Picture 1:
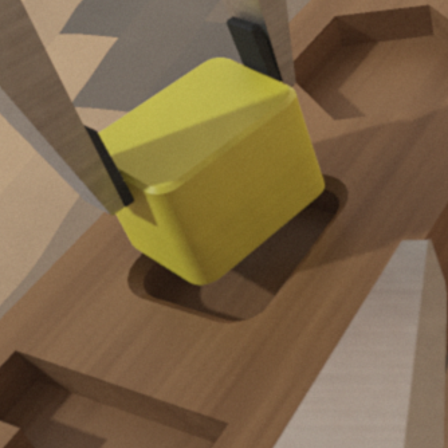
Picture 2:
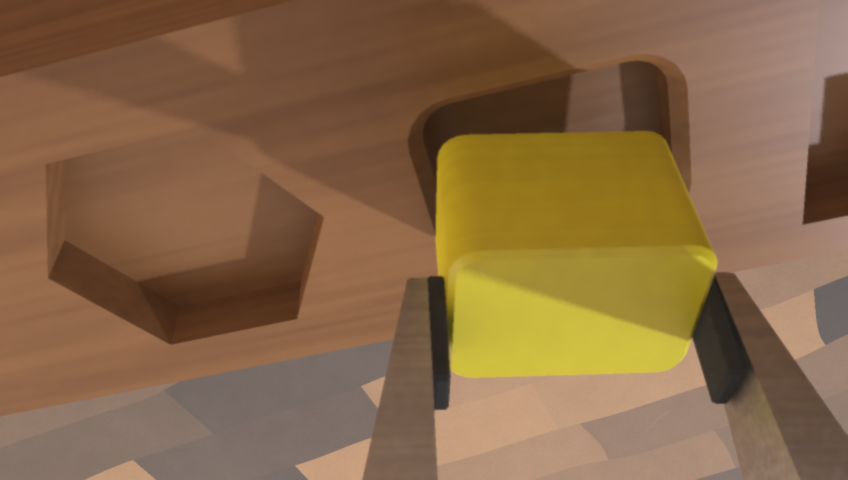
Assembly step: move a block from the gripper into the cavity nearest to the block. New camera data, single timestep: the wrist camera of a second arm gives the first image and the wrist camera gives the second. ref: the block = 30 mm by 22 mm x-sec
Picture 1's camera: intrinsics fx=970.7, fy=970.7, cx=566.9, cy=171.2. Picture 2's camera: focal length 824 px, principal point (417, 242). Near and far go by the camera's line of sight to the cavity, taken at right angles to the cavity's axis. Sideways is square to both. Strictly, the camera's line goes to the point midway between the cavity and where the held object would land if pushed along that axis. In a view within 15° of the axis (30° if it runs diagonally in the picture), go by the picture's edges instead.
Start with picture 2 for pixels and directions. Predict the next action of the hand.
Turn the block 14° anticlockwise, as seen from its back end. Move the block 1.9 mm to the right and 2.7 mm nearer to the camera. Then push it straight in.
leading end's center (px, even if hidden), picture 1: (231, 214)
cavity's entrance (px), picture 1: (242, 233)
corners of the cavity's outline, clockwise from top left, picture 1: (236, 160), (347, 188), (248, 320), (127, 283)
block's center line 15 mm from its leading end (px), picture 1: (205, 152)
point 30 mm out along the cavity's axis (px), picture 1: (192, 105)
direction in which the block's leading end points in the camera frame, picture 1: [0.06, 0.73, 0.68]
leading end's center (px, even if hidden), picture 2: (545, 195)
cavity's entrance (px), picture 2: (553, 166)
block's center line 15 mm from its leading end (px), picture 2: (564, 273)
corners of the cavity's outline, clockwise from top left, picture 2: (414, 120), (670, 60), (678, 208), (456, 255)
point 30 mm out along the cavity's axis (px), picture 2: (595, 329)
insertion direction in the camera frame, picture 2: [-0.03, -0.66, 0.75]
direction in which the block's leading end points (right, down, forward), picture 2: [-0.04, -0.68, 0.73]
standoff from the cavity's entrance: 2.3 mm
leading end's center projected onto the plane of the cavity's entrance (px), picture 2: (543, 185)
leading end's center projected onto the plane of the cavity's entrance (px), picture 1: (234, 223)

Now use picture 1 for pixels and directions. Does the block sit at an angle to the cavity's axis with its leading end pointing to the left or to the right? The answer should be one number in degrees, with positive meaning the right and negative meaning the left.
1

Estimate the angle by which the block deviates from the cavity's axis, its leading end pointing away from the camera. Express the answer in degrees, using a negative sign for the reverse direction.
-1
